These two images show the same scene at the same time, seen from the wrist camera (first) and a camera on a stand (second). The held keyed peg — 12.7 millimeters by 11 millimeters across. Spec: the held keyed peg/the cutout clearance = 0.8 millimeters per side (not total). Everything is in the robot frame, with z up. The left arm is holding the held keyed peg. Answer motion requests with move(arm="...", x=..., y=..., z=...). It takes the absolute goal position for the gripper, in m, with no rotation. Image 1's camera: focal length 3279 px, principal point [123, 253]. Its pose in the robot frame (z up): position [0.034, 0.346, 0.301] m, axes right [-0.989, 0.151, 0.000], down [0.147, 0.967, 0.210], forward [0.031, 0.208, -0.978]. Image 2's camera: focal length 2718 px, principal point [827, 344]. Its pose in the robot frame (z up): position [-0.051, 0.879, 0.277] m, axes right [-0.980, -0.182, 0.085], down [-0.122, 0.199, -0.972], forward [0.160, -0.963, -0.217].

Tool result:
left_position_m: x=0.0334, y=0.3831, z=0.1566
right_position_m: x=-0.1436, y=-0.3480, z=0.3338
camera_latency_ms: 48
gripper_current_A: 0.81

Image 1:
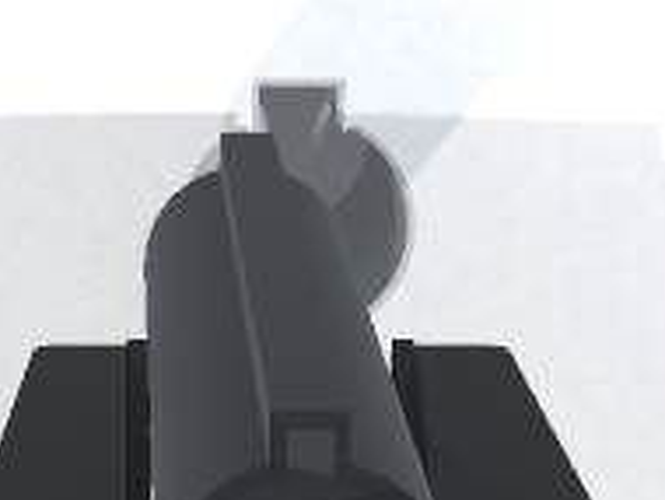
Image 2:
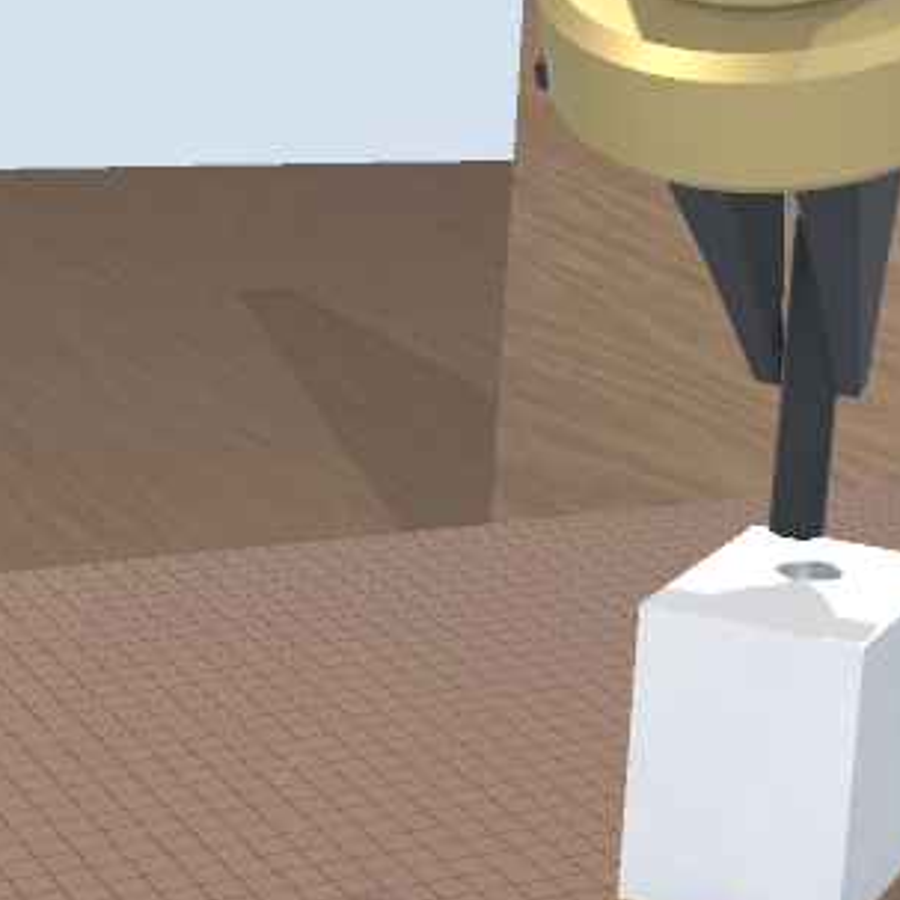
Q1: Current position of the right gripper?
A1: x=-0.1436, y=-0.3480, z=0.3338
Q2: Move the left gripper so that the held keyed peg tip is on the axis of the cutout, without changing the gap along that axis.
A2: move(arm="left", x=0.0301, y=0.3831, z=0.1566)
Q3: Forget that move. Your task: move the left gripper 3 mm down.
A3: move(arm="left", x=0.0334, y=0.3831, z=0.1536)
